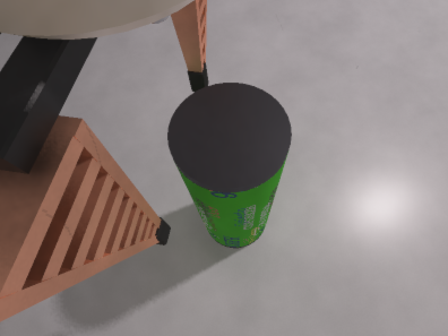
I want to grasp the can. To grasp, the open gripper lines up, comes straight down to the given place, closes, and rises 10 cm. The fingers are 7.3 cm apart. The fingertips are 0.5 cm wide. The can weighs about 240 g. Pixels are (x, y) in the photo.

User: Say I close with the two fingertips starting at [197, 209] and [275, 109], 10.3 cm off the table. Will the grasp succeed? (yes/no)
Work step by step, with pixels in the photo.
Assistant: Way in: clear.
The fingers overlap it by 3.1 cm from their tips.
Width at the pads: 5.3 cm
Once gripped, the pads press on it head-on.
Weight: about 240 g
Center of mass: [233, 188], 0.3 cm horizontally from the middle of where it's gripped
The pads can hold that.
Answer: yes
